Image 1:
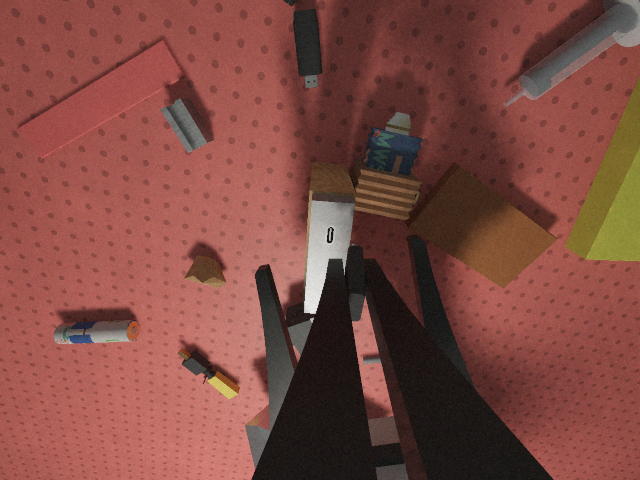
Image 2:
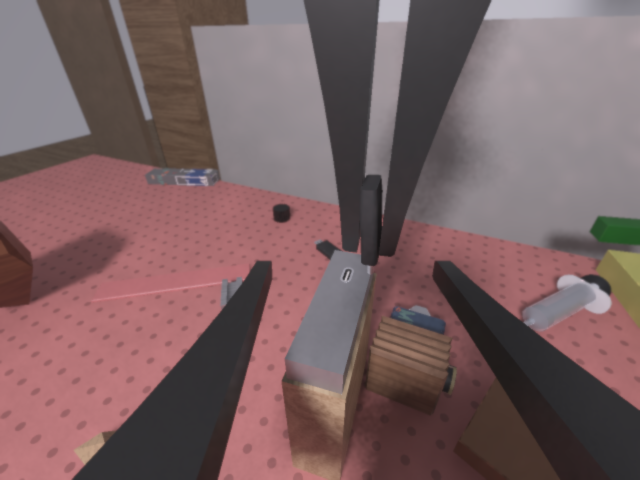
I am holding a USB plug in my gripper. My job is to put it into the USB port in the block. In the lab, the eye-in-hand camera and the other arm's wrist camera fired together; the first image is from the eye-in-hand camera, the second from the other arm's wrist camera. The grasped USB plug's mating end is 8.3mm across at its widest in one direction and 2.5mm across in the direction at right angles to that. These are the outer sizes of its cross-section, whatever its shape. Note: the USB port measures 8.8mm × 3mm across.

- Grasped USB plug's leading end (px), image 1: (353, 250)
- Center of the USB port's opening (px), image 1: (330, 235)
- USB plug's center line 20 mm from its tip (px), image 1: (354, 276)
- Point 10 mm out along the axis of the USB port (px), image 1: (330, 244)
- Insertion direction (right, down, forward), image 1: [0.00, -0.43, 0.90]
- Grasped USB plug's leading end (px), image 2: (371, 268)
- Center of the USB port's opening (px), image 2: (347, 274)
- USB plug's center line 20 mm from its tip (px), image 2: (371, 228)
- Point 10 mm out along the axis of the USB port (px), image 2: (348, 256)
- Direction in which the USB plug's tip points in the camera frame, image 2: [0.10, 0.81, 0.58]
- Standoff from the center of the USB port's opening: 8.7 mm
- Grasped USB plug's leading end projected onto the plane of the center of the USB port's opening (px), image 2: (370, 283)
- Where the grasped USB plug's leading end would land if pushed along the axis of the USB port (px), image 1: (351, 242)
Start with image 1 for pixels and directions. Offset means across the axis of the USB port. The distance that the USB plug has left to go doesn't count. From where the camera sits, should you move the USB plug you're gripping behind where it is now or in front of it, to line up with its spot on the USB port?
In front
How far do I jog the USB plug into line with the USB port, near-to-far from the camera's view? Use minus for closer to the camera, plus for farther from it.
-5.6 mm
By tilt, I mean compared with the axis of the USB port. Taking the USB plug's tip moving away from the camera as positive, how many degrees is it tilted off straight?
-2°
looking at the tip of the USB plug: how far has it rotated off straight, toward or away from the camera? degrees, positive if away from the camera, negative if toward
-2°
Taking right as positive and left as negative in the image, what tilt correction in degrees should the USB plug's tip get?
-5°
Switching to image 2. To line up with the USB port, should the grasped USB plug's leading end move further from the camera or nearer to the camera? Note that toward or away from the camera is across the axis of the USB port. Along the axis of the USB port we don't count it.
Further
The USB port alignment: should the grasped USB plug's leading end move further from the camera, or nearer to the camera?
Further
